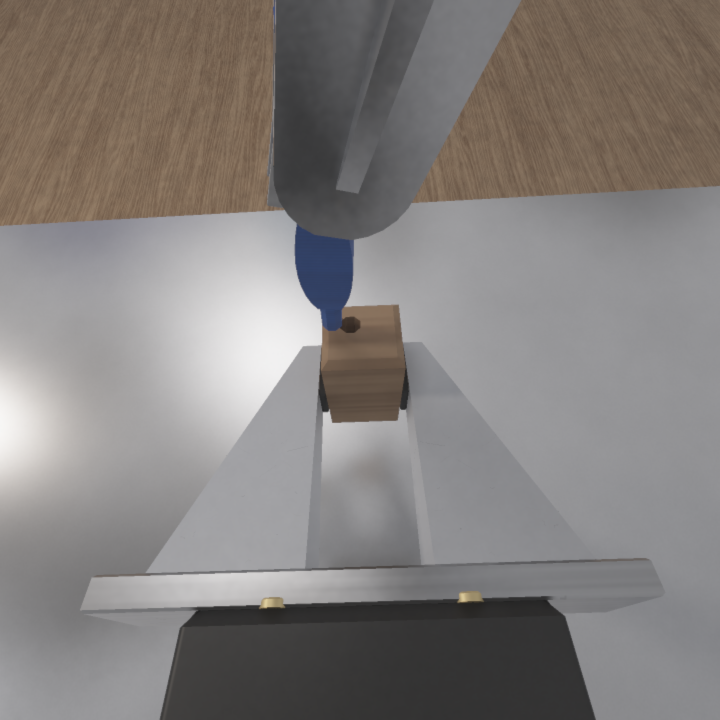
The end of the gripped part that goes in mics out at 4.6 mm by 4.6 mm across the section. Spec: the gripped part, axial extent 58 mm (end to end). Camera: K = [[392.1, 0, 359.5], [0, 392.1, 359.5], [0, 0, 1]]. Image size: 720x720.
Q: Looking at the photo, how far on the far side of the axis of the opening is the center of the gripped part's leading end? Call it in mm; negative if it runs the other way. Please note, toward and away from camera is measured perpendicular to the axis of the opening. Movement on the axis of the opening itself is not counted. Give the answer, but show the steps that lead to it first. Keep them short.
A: Tip at x=332, y=323, opening at x=350, y=324
Gap along the axis ≈ 3.4 mm
Pushed straight in, it lands at x=333, y=332
Its miss has a component of 6.0 px to the near side
Scale that way ≈ 3.31 px/mm
Offset = 6.0 / 3.31 = 1.8 mm
So: -1.8
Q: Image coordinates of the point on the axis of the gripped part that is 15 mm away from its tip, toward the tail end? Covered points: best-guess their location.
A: x=328, y=279
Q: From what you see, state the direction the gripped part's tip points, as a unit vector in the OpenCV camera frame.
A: [-0.01, 0.52, 0.86]
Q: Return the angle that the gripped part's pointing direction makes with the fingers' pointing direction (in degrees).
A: 16
